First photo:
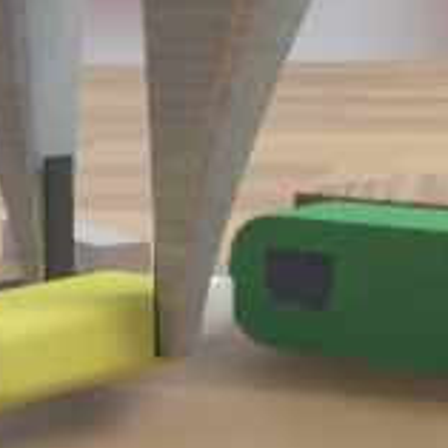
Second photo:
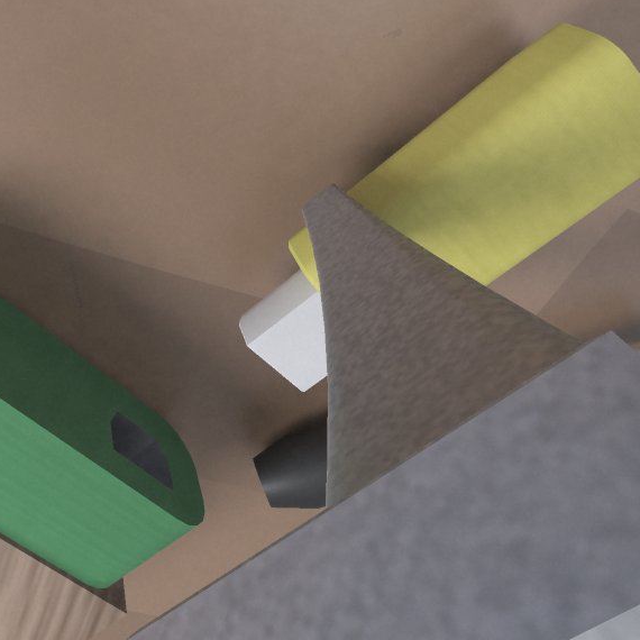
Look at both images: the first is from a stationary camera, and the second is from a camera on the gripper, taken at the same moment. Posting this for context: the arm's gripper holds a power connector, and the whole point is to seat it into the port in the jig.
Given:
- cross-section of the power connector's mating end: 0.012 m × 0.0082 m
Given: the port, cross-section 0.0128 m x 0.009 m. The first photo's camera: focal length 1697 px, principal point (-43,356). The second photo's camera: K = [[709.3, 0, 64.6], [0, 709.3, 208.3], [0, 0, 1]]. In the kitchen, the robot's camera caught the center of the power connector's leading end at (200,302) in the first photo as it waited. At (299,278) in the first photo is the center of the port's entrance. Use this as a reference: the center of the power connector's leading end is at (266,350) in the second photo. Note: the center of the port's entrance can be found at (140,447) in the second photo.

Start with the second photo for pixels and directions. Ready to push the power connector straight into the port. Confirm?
Yes. It's lined up and straight, so slide it straight in.
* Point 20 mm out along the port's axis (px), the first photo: (219,297)
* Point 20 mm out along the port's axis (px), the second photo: (242,370)
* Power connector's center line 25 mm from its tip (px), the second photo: (417,236)
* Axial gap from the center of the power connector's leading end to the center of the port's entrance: 24.6 mm
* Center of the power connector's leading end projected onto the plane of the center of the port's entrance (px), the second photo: (140,447)
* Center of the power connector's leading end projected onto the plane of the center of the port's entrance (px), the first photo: (299,278)
